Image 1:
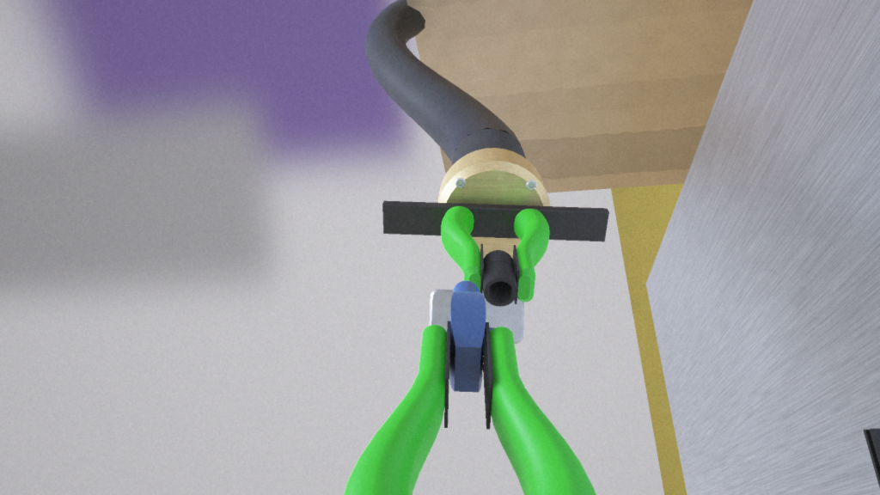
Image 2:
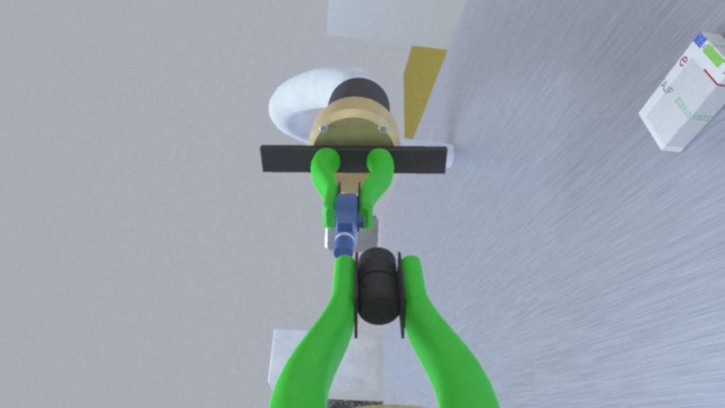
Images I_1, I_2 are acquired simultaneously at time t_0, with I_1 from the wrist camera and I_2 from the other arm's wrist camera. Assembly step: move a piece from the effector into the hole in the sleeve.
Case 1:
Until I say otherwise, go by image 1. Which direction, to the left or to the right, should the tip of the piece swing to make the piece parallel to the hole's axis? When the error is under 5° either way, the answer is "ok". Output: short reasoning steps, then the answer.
Tip at (466, 291)
30 mm back along its center line: (467, 350)
If it were straight, that would be at (464, 348)
The difference has a component of 2.3 px to the right
At about 3.79 px/mm, that's 2.3 / 3.79 = 0.6 mm
Its rear end leans asin(0.6 / 30) = 1° that way, so its tip points to the left
Answer: ok
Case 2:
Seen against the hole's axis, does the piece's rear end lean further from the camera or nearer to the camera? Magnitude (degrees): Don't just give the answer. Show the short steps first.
If it were straight, the piece would be seen about 30° from end-on
It's seen about 32° from end-on
Its rear end leans 32 - 30 = 2° further from the camera, so its tip points nearer to the camera
Answer: further, 2°
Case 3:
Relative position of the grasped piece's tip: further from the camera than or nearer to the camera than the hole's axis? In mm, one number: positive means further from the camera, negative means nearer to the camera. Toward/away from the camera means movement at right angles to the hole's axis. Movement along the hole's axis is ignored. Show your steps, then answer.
Tip at (466, 291), hole at (500, 292)
Gap along the axis ≈ 26.5 mm
Pushed straight in, it lands at (467, 254)
Its miss has a component of 39.2 px nearer to the camera
Scale that way ≈ 2.43 px/mm
Offset = 39.2 / 2.43 = 16.1 mm
Answer: -16.1
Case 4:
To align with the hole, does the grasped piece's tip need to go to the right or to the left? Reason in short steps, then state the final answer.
Tip at (466, 291), hole at (500, 292)
Gap along the axis ≈ 26.5 mm
Pushed straight in, it lands at (467, 254)
Its miss has a component of 31.9 px to the left
Scale that way ≈ 2.76 px/mm
Offset = 31.9 / 2.76 = 11.6 mm
Answer: right
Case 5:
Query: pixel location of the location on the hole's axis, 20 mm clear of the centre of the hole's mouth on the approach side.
(503, 322)
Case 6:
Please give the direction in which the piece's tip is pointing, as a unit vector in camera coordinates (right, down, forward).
[0.03, -0.45, 0.89]
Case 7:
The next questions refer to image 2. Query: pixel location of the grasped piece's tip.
(343, 253)
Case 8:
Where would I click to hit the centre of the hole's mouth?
(377, 262)
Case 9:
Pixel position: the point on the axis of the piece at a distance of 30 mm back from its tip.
(347, 214)
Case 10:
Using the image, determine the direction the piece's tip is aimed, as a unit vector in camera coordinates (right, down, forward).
[-0.02, 0.50, -0.87]
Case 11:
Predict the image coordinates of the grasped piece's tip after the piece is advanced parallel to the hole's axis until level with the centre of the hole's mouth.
(340, 297)
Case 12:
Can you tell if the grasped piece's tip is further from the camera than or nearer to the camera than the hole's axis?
further
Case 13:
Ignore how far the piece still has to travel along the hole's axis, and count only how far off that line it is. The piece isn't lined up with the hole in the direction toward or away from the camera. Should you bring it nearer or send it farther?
Nearer
